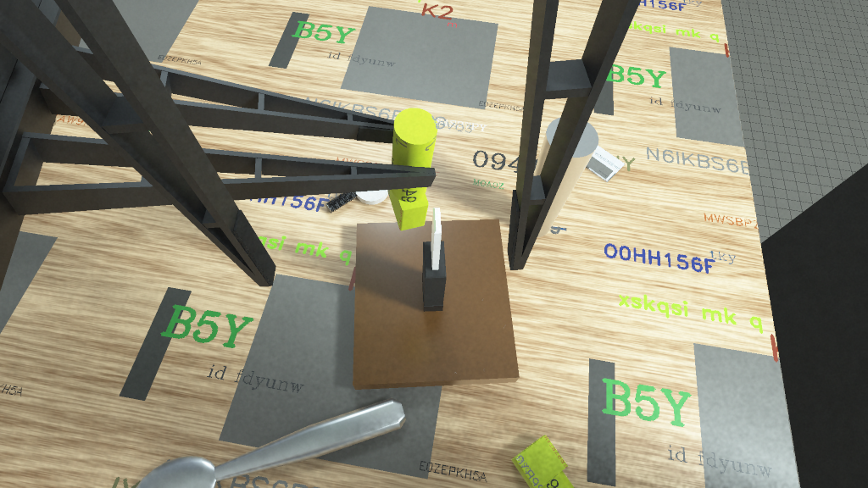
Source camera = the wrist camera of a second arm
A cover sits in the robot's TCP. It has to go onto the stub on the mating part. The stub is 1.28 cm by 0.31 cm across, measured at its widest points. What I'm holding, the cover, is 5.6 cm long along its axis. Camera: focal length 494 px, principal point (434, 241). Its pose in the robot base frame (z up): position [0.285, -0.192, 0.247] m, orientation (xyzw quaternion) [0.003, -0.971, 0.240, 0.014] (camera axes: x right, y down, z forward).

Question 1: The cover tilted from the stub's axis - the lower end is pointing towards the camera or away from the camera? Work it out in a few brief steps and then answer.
Lower end at (405, 207)
50 mm back along its center line: (414, 136)
If it were straight, that would be at (402, 131)
The difference has a component of 4.3 px towards the camera
At about 2.29 px/mm, that's 4.3 / 2.29 = 1.9 mm
Its upper end leans asin(1.9 / 50) = 2° that way, so its lower end points away from the camera
Answer: Away
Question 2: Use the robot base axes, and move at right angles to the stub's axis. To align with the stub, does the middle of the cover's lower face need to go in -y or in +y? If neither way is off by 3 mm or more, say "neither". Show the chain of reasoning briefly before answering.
Move right ≈ 13.7 mm, along [-1.00, 0.00, 0.00]
Move away from the camera ≈ -4.4 mm, along [0.00, -1.00, 0.00]
y: 13.7 × 0.0 + -4.4 × -1.0 = 4.4 mm
Answer: +y
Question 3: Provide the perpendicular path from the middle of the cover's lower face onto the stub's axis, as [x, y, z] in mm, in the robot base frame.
[-13.7, 4.4, 0.0]
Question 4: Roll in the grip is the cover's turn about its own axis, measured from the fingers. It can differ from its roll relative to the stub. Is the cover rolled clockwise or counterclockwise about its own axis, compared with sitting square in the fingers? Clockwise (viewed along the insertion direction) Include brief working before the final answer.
Across its lower end, its midline runs from (393, 210) to (417, 205)
Square in the fingers, that would run from (393, 208) to (418, 207)
So it's rolled about 10° counterclockwise
Answer: Counterclockwise
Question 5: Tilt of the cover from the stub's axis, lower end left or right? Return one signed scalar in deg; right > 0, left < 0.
-5
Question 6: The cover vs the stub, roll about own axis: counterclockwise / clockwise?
Counterclockwise
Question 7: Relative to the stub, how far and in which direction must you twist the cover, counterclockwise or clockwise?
Twist it 15° clockwise.
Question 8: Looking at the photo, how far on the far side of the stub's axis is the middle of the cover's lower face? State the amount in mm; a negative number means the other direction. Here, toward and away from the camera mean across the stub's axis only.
4.4
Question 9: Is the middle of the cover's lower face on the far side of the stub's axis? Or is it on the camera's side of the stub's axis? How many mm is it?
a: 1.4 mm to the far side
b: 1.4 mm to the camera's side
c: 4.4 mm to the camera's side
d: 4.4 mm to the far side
d
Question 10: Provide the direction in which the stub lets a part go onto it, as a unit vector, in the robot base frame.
[0.00, 0.00, -1.00]
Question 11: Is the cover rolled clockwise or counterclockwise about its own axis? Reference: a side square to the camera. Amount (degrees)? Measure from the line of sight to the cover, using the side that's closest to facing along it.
Counterclockwise, 22°
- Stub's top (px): (437, 219)
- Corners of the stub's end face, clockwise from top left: (434, 208), (438, 208), (439, 230), (436, 230)
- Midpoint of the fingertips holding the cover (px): (429, 157)
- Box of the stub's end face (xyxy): [434, 208, 439, 230]
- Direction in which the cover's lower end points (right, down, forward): [-0.11, 0.43, 0.90]
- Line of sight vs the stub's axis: 30°
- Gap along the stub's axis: 2.1 mm
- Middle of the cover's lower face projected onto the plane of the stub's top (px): (405, 210)
